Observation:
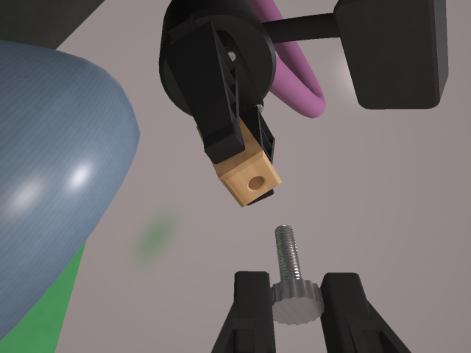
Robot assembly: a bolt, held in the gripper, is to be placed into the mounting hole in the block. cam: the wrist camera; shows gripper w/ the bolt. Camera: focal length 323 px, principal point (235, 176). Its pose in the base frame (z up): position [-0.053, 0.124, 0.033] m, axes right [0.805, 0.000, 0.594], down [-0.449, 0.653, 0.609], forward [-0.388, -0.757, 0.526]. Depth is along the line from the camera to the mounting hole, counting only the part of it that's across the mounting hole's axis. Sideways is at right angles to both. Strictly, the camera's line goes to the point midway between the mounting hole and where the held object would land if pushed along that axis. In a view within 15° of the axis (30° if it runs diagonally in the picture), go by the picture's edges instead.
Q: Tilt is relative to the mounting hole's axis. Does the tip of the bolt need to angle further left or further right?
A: Further left

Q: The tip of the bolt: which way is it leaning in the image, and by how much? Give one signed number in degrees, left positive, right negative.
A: -16.6°

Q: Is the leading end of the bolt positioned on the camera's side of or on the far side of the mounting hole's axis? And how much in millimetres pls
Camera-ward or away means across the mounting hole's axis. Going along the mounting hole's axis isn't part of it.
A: 0 mm

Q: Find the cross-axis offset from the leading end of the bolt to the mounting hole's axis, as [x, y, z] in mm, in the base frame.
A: [-0.1, 0.0, 0.1]

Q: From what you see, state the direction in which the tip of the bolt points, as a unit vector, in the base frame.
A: [-0.01, -1.00, 0.01]
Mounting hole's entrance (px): (256, 184)
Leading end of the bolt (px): (283, 230)
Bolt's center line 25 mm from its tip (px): (295, 305)
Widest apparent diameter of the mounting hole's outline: 17 px
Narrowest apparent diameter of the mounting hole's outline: 12 px
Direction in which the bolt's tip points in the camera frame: [0.00, -0.64, 0.77]
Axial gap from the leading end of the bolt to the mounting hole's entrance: 25 mm
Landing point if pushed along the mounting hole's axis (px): (256, 183)
